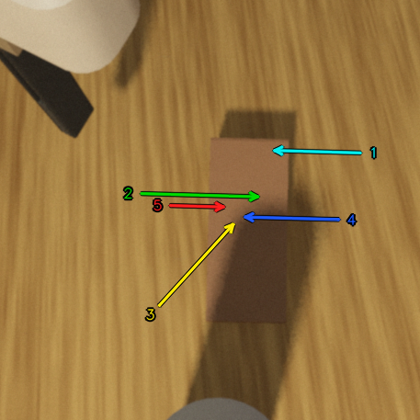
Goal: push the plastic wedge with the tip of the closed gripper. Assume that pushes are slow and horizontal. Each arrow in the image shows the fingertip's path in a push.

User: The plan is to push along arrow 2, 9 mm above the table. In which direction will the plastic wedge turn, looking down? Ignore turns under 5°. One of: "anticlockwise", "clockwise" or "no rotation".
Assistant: clockwise
